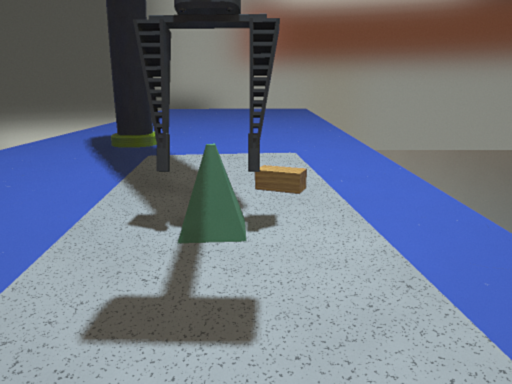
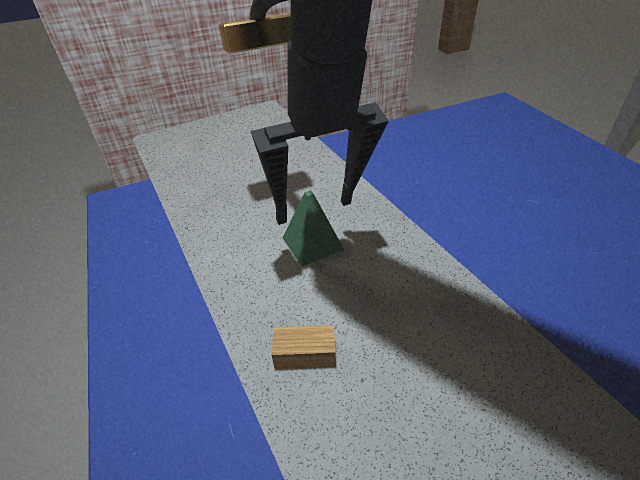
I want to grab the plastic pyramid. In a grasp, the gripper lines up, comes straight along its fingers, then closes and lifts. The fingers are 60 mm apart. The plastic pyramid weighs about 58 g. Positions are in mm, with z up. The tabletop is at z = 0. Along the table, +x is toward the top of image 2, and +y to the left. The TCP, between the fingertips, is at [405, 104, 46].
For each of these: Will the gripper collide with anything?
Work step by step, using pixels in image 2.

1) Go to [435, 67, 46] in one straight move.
Path of the gripper's tip: [314, 211] to [349, 192]
Height above the table: 46 mm to 46 mm
After 18 mm, a finger hits the plastic pyramid at [299, 209].
Answer: Yes.
